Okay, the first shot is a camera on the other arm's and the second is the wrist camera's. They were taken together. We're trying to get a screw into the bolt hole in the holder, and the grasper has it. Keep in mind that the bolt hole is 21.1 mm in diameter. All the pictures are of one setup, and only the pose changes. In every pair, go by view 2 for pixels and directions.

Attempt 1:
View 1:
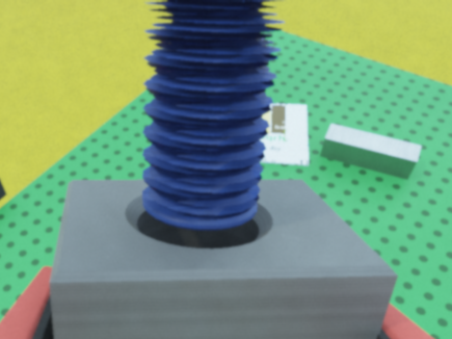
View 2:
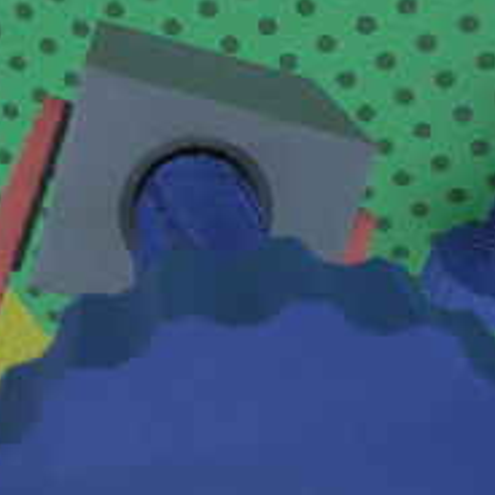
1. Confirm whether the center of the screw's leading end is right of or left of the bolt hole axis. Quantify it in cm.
0.00 cm

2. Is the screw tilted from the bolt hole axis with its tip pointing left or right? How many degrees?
0°
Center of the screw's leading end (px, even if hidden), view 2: x=196, y=215

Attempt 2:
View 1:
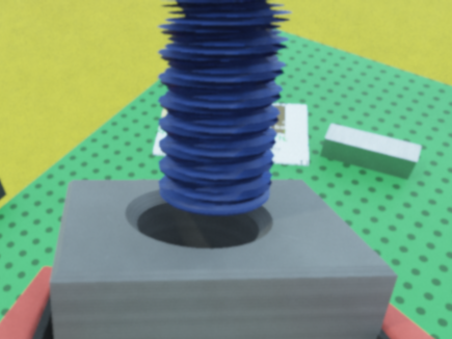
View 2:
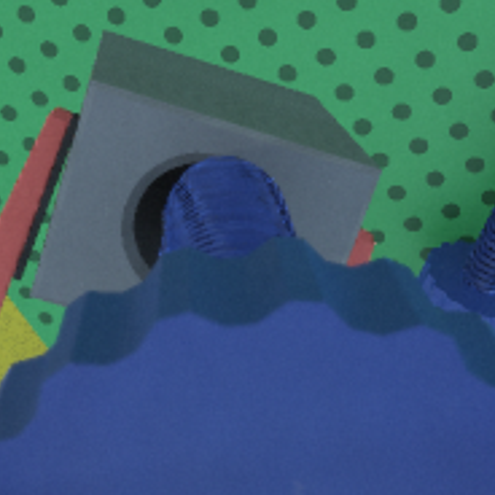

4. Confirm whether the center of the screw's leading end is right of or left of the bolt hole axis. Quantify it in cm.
0.42 cm right

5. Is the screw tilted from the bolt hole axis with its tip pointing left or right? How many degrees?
2° right
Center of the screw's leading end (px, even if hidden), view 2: x=224, y=216

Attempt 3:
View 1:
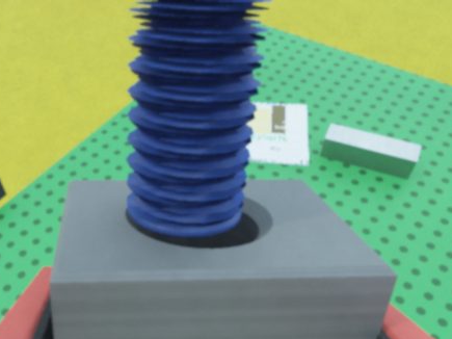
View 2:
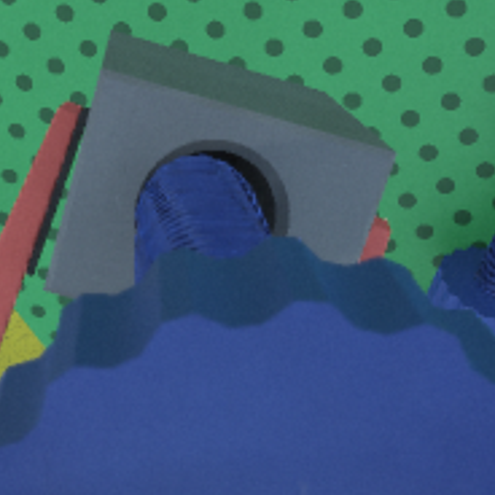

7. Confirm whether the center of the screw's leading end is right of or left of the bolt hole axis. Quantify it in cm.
0.26 cm left

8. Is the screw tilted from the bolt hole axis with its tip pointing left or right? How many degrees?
0°
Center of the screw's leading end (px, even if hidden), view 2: x=196, y=215

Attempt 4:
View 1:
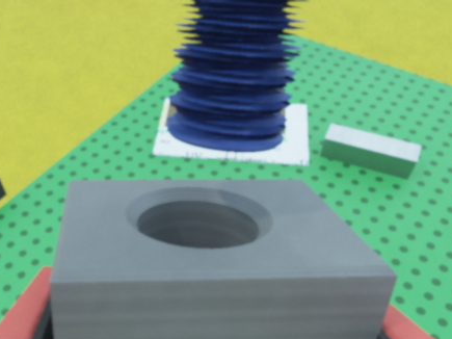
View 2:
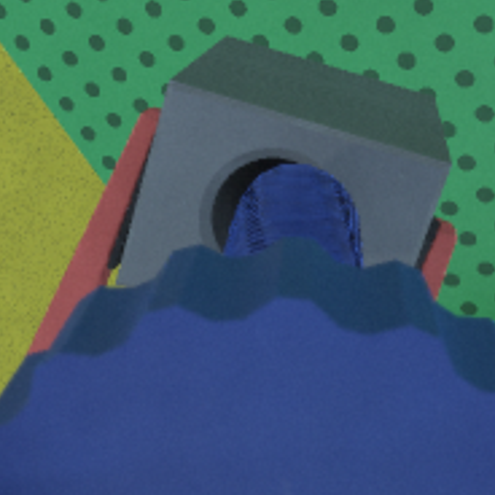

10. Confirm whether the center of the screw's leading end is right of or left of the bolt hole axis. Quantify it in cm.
0.48 cm right

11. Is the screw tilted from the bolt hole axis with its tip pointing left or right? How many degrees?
3° left
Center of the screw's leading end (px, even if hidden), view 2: x=295, y=224

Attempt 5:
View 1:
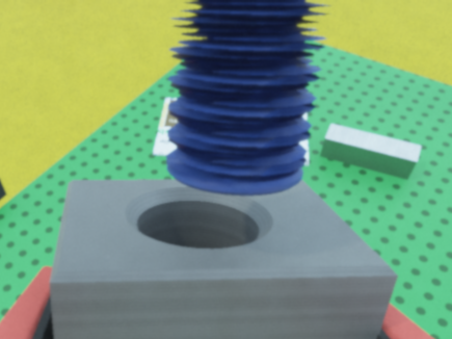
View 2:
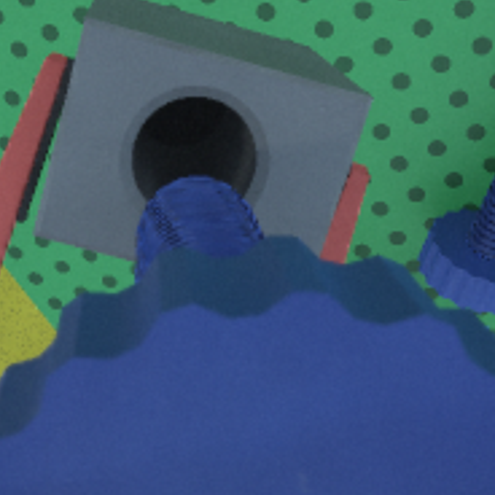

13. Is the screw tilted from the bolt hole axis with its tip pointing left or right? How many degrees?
0°
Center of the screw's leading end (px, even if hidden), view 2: x=196, y=235
